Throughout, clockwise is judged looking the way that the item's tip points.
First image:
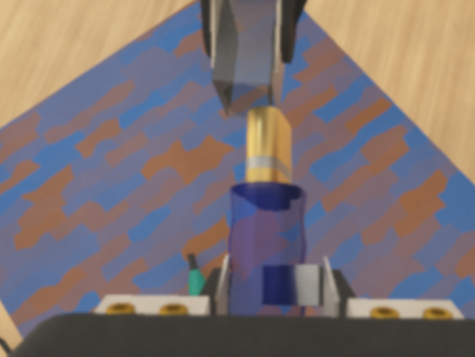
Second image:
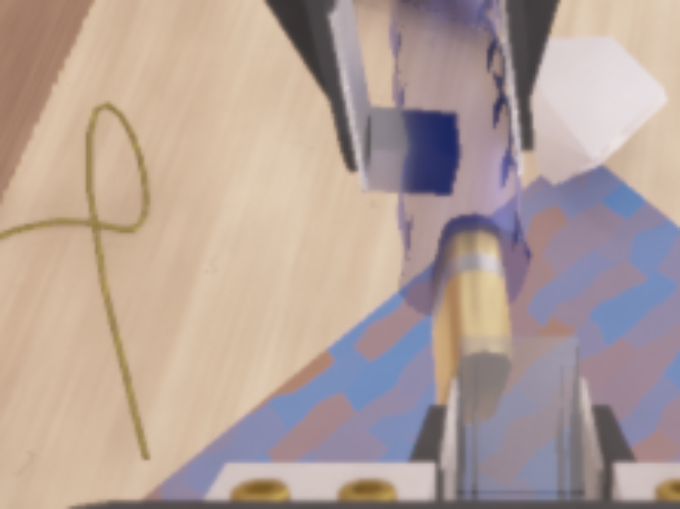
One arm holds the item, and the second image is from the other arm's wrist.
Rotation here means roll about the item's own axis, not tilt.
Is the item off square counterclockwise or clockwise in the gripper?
counterclockwise

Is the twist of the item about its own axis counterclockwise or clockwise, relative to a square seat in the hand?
counterclockwise
